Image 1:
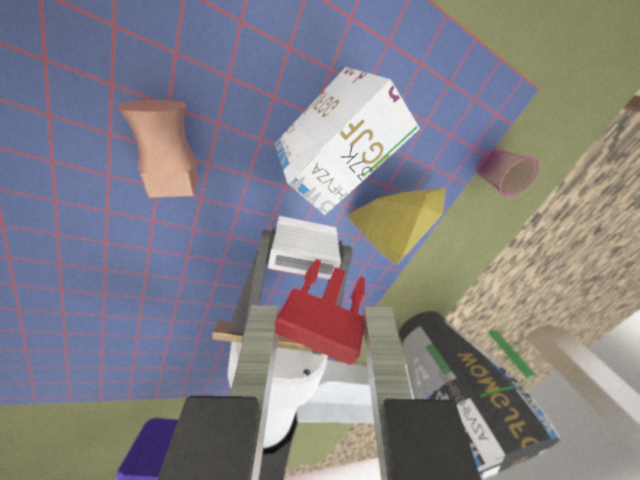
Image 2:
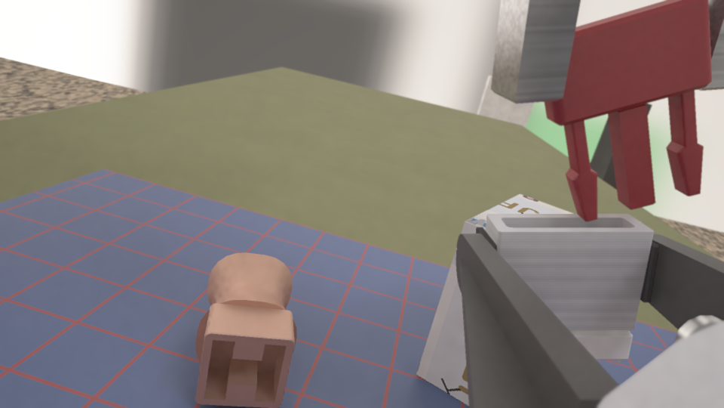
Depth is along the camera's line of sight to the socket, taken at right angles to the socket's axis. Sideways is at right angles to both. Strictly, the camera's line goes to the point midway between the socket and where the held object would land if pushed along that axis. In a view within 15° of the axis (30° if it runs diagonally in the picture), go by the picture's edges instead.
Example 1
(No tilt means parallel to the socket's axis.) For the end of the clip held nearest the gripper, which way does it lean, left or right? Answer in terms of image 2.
left
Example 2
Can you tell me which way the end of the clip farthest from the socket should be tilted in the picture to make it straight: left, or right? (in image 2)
Right
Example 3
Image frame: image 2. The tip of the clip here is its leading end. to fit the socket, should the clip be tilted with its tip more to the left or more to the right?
left
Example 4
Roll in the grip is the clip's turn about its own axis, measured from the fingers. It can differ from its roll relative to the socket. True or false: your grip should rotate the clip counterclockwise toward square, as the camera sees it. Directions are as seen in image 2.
True
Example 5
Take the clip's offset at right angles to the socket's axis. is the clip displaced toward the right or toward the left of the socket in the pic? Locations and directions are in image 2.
toward the right
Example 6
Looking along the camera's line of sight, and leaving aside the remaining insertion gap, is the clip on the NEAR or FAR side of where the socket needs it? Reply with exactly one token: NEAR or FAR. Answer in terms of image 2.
FAR
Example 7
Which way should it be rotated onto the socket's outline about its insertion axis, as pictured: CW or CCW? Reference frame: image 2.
CCW
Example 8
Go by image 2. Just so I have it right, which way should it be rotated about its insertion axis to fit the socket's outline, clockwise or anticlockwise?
Anticlockwise
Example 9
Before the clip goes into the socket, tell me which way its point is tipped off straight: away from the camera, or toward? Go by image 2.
Away
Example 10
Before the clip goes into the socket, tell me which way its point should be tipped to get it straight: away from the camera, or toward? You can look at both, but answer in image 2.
Toward
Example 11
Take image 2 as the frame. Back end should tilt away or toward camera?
away
